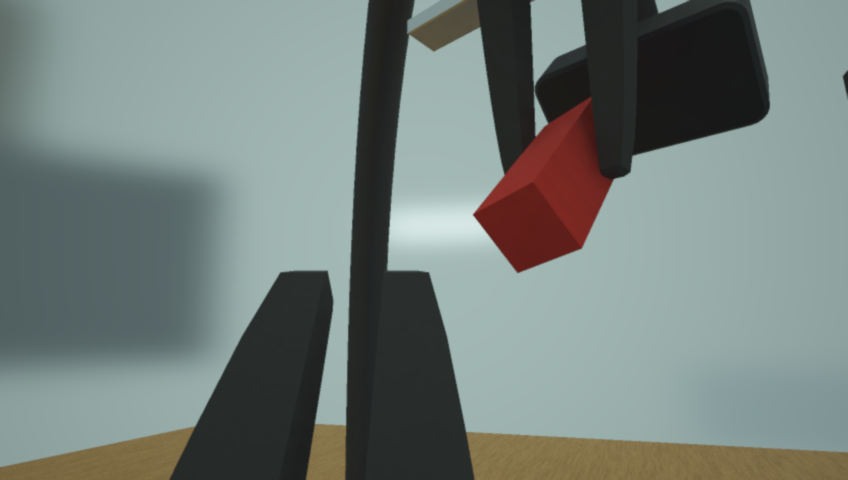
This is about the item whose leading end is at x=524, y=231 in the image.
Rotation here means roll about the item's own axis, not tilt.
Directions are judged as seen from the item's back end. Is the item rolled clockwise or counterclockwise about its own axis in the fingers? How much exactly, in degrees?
13.5° clockwise

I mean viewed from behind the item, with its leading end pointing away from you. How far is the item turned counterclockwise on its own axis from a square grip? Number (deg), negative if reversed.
-13.5

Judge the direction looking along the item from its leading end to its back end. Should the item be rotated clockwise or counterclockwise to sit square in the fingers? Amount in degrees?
13.5° clockwise

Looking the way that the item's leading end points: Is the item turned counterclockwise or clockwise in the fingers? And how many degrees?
13.5° clockwise
